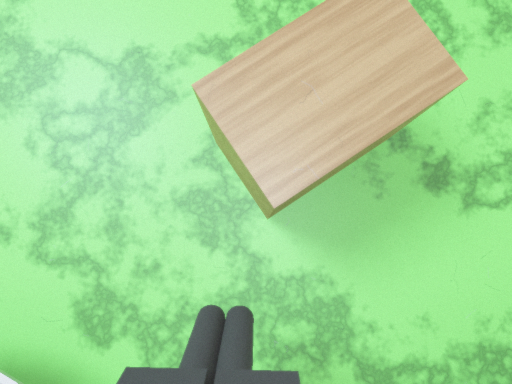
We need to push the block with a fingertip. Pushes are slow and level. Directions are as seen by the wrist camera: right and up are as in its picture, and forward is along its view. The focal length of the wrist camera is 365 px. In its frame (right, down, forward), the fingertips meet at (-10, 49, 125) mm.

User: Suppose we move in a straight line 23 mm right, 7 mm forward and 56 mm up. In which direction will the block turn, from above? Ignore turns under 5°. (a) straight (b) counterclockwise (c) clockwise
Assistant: a
